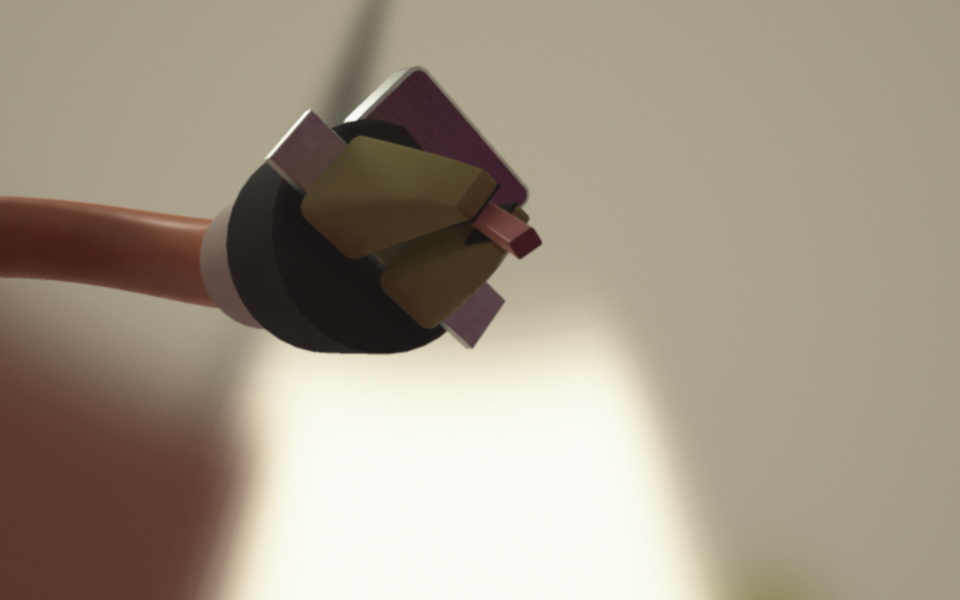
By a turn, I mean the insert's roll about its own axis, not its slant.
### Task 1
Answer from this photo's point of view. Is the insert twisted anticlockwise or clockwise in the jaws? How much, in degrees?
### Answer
12 degrees clockwise
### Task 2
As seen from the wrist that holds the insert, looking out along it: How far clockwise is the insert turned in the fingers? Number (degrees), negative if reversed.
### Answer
-12
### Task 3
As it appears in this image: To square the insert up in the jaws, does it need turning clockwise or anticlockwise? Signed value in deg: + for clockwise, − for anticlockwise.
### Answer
-12
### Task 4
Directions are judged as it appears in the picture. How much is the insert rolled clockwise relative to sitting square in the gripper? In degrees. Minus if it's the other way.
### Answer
12
